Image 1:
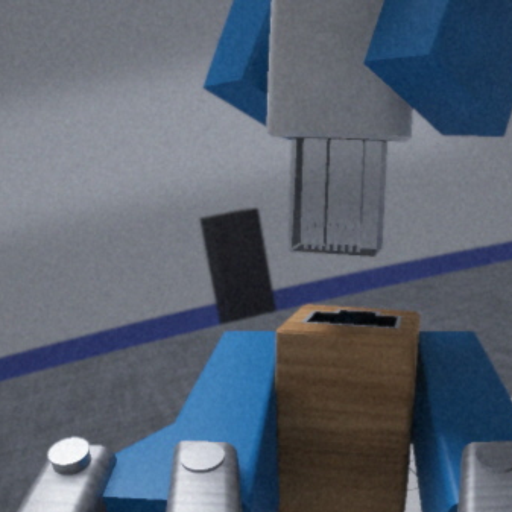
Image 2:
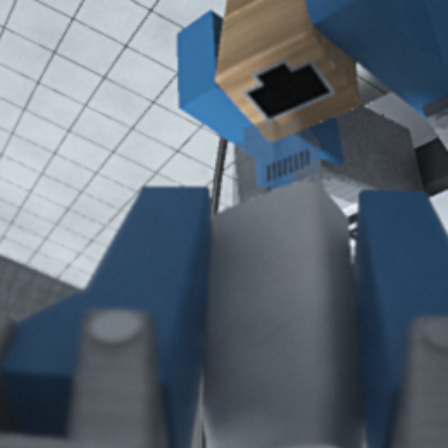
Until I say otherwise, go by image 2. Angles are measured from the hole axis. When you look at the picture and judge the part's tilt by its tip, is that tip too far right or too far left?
The tip is too far left.

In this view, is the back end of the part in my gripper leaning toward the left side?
No

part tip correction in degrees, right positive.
2.4

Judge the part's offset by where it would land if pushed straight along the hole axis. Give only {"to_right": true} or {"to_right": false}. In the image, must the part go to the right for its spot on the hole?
{"to_right": true}

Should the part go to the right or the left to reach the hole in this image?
The right

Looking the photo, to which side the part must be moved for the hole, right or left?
Right

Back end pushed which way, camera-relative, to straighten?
Toward the camera.

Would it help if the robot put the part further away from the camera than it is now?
No
